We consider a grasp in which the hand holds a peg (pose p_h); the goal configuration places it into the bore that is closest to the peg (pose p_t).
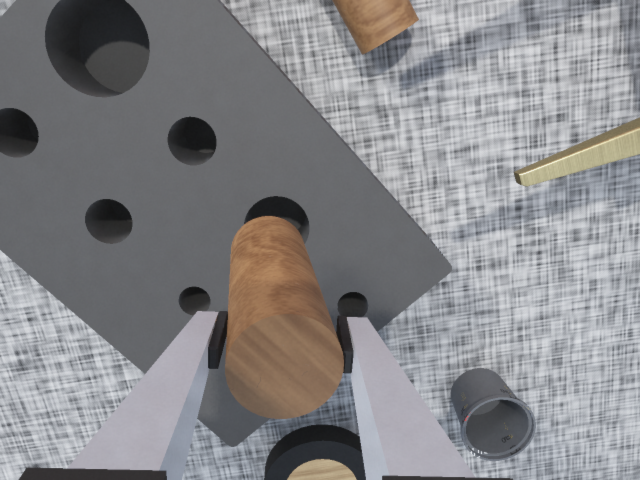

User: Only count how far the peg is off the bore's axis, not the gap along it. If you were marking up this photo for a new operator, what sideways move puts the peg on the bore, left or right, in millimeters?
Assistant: Right, 2.0 mm
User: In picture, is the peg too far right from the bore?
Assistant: No
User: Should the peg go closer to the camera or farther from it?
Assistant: Closer
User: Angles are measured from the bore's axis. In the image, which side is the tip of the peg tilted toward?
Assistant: Left
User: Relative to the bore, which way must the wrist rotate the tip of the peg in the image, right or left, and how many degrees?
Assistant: Right, 5 degrees
